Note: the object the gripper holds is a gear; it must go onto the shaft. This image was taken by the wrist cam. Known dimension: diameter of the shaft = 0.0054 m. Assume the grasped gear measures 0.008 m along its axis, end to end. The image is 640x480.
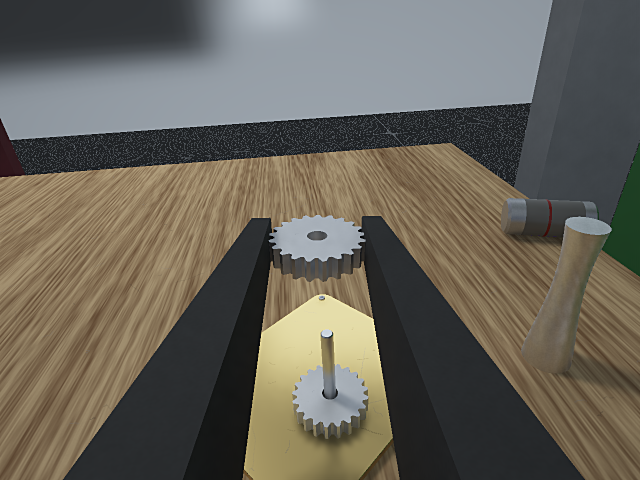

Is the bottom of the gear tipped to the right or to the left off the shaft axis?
left
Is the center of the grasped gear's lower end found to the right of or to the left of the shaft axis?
left
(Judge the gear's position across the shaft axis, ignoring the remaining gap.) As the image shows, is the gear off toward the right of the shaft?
No
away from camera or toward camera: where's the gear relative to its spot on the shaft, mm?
away from camera, 1.6 mm
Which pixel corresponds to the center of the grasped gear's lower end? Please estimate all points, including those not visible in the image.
(317, 254)
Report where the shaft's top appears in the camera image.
(326, 333)
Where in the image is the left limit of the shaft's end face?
(321, 333)
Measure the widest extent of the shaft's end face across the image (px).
11 px
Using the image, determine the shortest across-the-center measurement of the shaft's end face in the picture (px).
7 px
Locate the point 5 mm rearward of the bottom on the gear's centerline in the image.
(317, 242)
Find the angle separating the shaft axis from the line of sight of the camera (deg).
47 deg
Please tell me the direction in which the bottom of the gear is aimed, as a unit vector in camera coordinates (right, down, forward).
[0.01, 0.87, 0.49]
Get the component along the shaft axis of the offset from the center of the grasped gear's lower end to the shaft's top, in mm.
36.7 mm
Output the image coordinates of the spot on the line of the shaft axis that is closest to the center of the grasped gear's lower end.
(322, 256)
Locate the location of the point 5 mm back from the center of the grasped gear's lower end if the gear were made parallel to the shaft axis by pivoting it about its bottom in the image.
(316, 242)
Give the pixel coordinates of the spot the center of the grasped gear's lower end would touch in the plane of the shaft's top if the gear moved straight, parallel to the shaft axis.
(322, 330)
